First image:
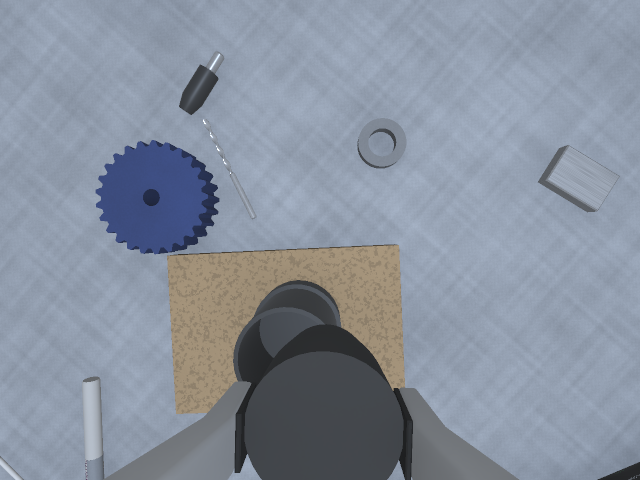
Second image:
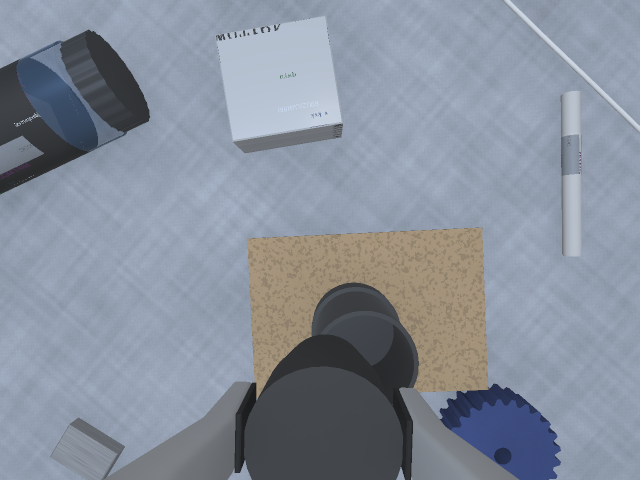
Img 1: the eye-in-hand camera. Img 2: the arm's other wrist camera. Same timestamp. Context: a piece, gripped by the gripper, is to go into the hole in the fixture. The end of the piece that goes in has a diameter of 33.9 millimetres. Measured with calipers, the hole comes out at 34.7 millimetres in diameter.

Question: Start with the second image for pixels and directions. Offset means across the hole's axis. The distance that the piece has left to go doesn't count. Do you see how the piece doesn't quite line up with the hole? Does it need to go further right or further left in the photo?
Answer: It needs to go further right.
